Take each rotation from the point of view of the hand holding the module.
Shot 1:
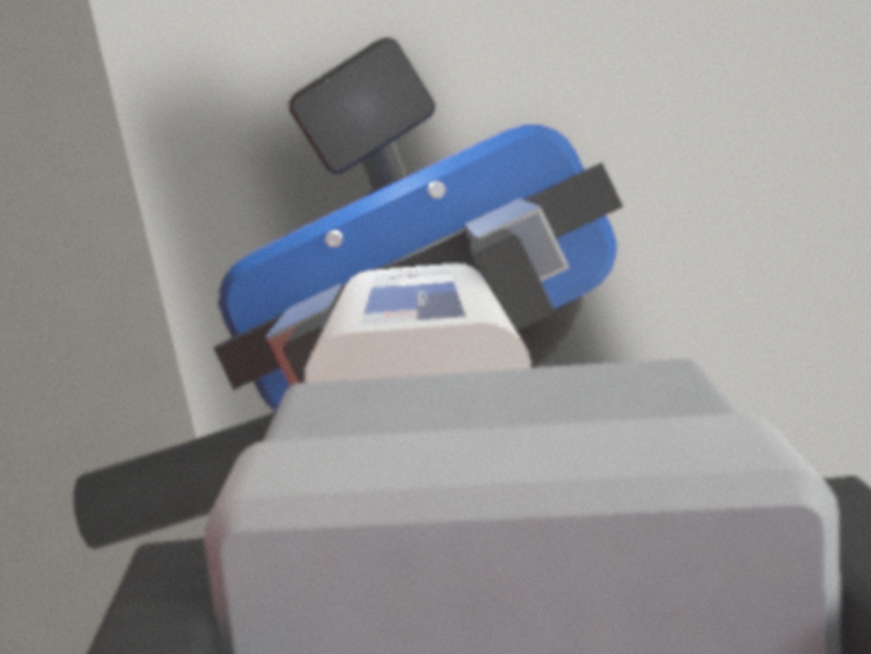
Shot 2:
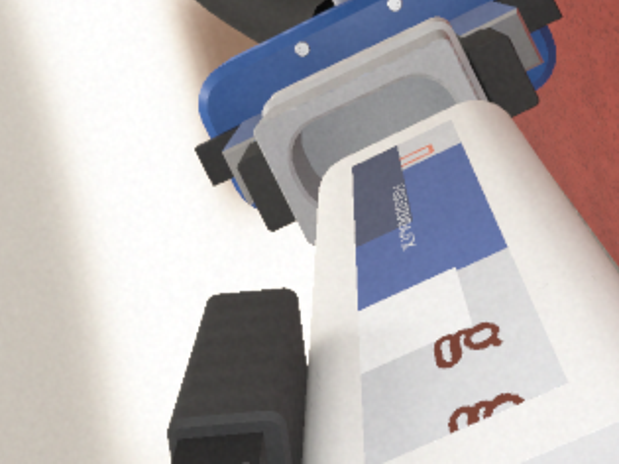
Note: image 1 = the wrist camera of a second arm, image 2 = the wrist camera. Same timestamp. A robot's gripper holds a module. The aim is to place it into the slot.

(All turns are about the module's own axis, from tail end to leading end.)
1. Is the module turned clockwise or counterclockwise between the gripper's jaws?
Counterclockwise
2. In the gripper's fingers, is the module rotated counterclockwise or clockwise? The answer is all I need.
Counterclockwise
